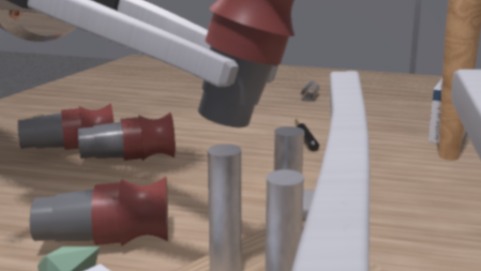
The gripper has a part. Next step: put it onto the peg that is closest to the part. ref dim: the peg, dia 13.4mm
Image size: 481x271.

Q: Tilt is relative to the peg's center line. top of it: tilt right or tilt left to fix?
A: left

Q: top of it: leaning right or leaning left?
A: right

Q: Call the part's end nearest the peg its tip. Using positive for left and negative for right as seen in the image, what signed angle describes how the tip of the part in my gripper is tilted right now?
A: 16°
